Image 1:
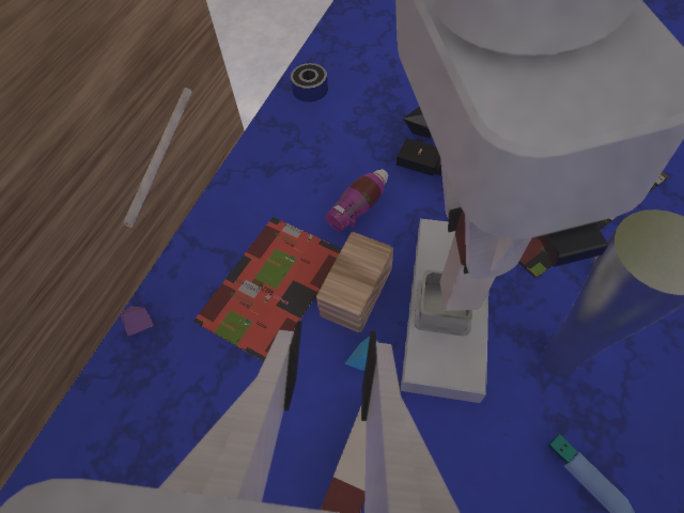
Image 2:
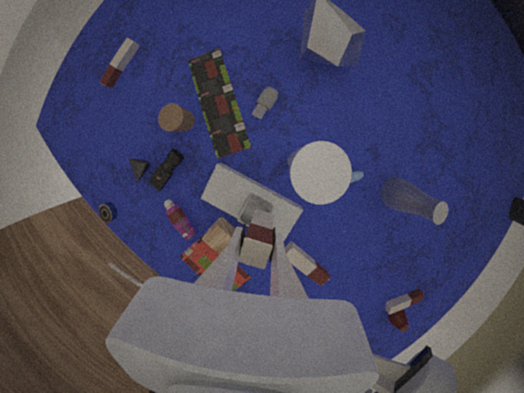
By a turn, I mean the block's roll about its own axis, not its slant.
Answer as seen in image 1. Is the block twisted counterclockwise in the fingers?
No
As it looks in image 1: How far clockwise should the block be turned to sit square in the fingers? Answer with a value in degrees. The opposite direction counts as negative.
-10
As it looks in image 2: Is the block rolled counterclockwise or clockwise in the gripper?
Clockwise
